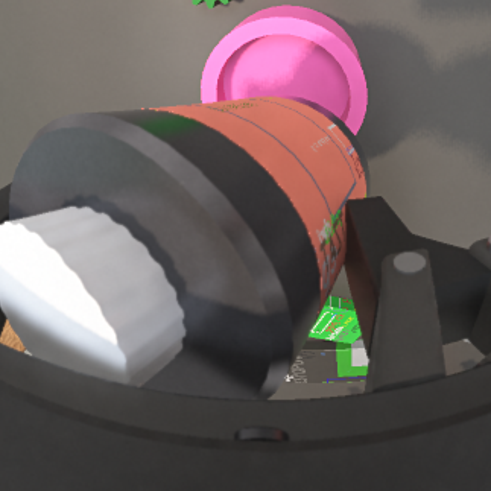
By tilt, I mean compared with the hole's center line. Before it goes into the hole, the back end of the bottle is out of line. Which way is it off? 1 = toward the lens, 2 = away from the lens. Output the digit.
1

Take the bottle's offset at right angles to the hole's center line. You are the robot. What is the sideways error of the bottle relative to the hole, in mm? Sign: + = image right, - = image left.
+7.0 mm

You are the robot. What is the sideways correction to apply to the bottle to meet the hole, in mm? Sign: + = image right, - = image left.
-7.0 mm

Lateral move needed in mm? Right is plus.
-7.0 mm

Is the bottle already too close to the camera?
No

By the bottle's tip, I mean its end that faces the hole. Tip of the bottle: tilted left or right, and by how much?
Right by 17°
